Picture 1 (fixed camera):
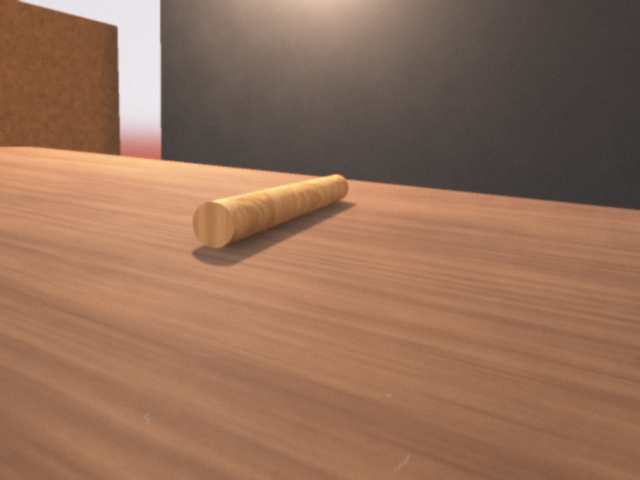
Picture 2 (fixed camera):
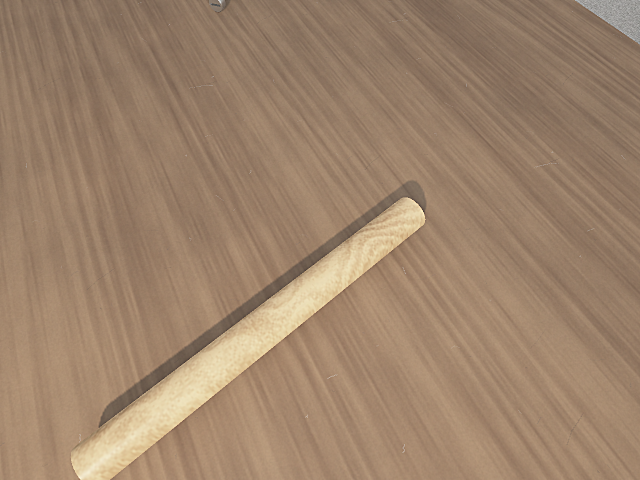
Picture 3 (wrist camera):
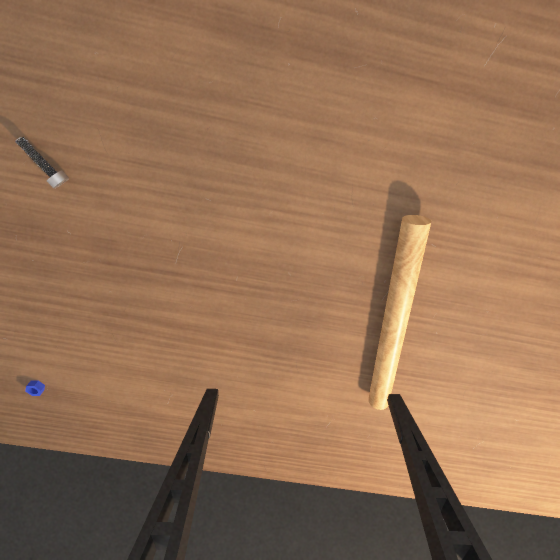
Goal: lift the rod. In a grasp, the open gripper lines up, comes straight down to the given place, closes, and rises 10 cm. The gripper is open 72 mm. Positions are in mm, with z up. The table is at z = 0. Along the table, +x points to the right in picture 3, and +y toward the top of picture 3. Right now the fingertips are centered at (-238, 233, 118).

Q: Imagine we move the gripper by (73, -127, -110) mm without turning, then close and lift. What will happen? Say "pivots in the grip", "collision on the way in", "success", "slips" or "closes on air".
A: success
